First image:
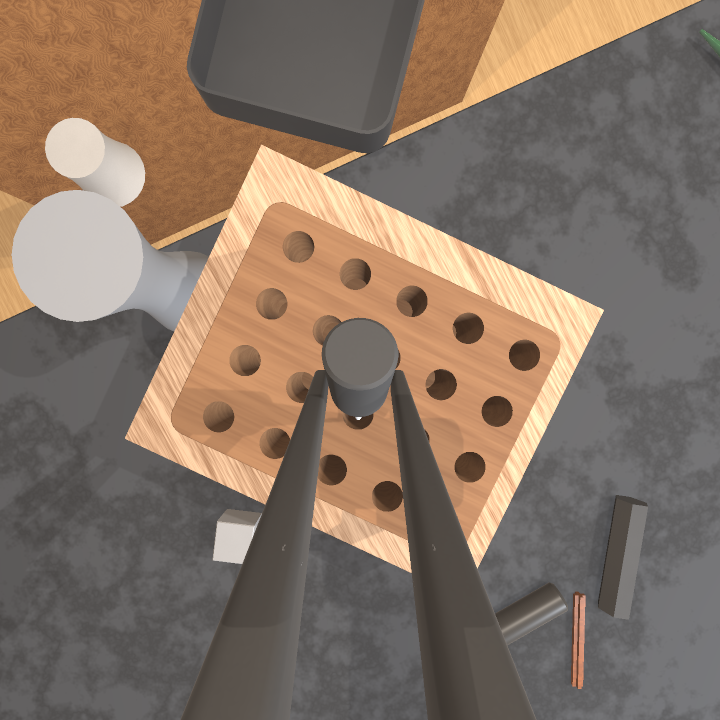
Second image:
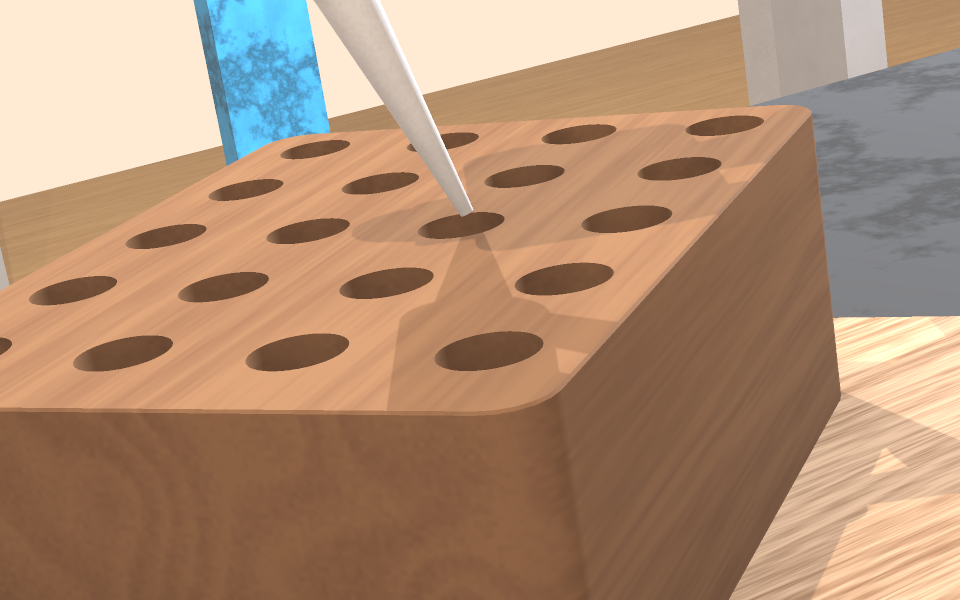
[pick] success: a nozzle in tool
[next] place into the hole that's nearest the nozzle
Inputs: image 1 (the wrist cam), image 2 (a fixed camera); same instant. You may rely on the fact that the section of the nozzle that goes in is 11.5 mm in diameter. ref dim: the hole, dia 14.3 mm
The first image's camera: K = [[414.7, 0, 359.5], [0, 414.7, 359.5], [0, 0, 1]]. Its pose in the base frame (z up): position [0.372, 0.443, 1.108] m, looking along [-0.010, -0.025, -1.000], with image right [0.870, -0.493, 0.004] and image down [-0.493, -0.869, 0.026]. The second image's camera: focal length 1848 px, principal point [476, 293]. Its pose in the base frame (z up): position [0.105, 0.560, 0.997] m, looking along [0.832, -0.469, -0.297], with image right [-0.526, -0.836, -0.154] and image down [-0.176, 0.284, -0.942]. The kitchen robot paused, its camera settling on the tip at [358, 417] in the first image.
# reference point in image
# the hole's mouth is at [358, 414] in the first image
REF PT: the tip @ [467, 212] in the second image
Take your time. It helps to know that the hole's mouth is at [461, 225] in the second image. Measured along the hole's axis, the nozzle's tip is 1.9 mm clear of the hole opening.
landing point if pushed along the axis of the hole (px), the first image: [358, 416]
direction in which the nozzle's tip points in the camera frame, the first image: [-0.01, 0.31, 0.95]
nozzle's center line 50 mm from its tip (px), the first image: [358, 391]
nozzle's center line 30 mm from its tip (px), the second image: [376, 51]
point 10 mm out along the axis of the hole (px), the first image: [358, 417]

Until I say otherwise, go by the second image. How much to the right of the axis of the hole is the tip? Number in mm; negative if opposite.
1.3
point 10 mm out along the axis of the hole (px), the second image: [451, 165]
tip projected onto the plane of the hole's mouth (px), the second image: [468, 223]
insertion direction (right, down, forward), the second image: [0.15, 0.94, 0.30]
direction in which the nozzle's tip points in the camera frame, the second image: [0.47, 0.84, 0.27]
